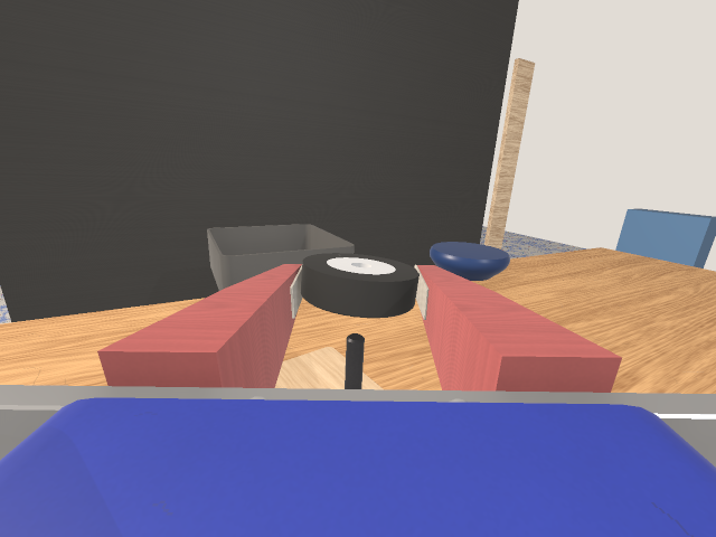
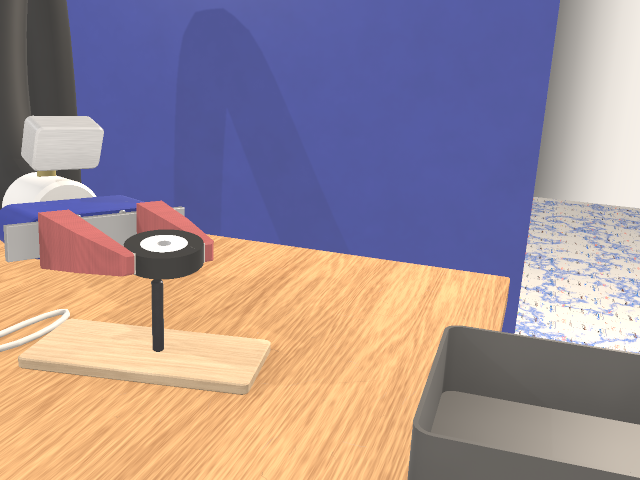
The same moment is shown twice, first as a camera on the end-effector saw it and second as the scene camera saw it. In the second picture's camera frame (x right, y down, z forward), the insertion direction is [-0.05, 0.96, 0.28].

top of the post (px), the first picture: (355, 336)
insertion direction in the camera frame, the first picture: [-0.04, 0.95, 0.30]
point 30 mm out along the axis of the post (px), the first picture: (358, 268)
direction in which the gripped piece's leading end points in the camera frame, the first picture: [-0.11, 0.97, 0.23]
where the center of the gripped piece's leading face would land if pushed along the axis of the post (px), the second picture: (165, 284)
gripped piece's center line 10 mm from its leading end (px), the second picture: (164, 249)
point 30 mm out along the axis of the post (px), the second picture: (156, 236)
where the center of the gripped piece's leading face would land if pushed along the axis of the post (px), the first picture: (356, 325)
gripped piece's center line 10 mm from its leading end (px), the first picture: (360, 274)
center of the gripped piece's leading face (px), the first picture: (357, 296)
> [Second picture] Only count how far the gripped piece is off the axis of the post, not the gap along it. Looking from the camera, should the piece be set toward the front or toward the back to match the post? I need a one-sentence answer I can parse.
It should be set toward the back.
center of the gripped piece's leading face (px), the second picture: (164, 263)
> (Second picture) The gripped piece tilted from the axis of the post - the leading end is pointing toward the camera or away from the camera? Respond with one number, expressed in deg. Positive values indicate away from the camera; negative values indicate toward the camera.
+5
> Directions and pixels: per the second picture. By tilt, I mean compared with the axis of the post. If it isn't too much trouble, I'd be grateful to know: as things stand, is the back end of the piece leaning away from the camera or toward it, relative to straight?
Toward
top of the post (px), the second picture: (157, 280)
